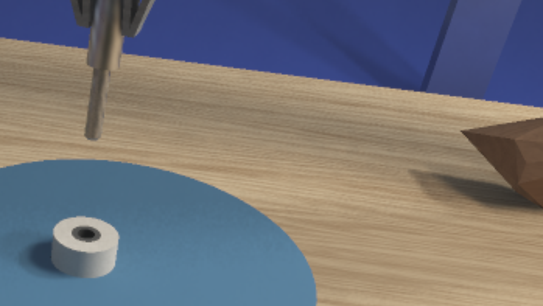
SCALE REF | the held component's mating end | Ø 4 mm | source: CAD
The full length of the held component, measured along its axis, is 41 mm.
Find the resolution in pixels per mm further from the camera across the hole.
2.0
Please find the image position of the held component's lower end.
(92, 138)
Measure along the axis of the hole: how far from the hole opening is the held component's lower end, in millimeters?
29.2 mm
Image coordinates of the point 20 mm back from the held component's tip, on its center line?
(104, 55)
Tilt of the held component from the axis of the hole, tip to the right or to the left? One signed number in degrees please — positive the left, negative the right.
1.3
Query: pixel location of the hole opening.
(86, 233)
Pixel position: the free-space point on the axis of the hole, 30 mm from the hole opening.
(99, 128)
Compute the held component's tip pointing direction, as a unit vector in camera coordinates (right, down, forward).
[-0.12, 0.86, 0.49]
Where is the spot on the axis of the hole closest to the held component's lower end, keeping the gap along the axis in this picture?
(98, 131)
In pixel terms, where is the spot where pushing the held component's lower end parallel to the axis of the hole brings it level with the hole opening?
(80, 241)
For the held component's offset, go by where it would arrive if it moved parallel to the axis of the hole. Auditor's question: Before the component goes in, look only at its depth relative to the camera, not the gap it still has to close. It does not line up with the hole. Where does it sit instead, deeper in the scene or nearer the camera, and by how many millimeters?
Nearer the camera, 4.1 mm
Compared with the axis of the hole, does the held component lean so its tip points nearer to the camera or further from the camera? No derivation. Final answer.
Nearer
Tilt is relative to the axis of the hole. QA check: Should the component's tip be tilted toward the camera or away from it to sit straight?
The tip should be tilted 2.7° away from the camera.
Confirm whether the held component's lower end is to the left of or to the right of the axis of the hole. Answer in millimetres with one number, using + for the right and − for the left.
-1.3
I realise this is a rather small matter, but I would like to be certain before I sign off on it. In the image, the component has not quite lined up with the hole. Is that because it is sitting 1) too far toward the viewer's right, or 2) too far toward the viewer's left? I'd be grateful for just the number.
2
